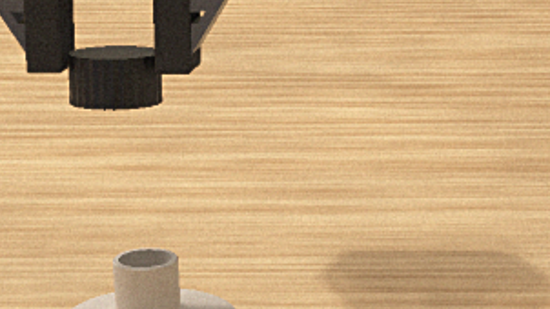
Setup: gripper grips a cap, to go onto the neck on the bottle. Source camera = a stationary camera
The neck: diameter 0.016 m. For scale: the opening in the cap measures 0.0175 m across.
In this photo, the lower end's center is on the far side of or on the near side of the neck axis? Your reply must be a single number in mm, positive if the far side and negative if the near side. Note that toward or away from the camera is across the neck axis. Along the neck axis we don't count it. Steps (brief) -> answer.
Lower end at (116, 102), neck at (145, 258)
Gap along the axis ≈ 39.8 mm
Pushed straight on, it lands at (126, 261)
Its miss has a component of 2.0 px to the near side
Scale that way ≈ 1.36 px/mm
Offset = 2.0 / 1.36 = 1.5 mm
Answer: -1.5

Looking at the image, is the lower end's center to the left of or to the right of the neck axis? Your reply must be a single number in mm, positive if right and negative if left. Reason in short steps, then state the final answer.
Lower end at (116, 102), neck at (145, 258)
Gap along the axis ≈ 39.8 mm
Pushed straight on, it lands at (126, 261)
Its miss has a component of 19.0 px left
Scale that way ≈ 4.13 px/mm
Offset = 19.0 / 4.13 = 4.6 mm
Answer: -4.6

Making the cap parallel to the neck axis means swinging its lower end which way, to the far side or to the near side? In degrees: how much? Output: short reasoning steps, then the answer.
If it were straight, the cap would be seen about 74° from end-on
It's seen about 80° from end-on
Its top leans 80 - 74 = 6° to the far side, so its lower end points to the near side
Answer: far side, 6 degrees
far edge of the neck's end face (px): (144, 247)
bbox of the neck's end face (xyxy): [112, 247, 178, 269]
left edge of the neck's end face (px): (112, 260)
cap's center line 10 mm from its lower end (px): (114, 60)
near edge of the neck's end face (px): (146, 269)
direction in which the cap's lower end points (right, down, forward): [0.01, 0.96, 0.28]
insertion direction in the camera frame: [0.04, 0.92, 0.38]
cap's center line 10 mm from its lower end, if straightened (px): (113, 61)
